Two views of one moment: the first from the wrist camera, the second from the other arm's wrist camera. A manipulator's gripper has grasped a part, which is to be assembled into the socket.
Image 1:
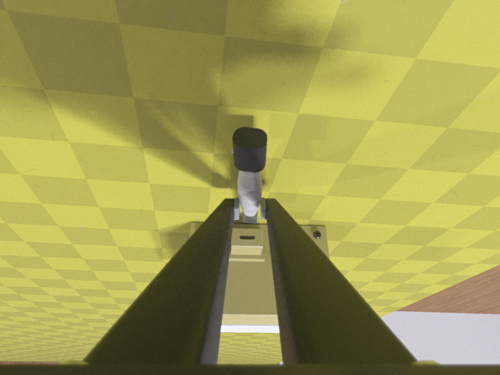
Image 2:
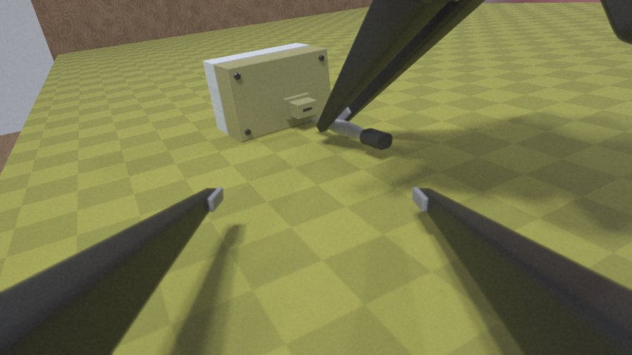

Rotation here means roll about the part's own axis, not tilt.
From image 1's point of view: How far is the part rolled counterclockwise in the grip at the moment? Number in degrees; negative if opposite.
-8.1
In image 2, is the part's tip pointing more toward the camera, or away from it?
away
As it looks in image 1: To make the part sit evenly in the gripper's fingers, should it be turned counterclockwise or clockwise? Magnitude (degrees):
counterclockwise, 8.1 degrees
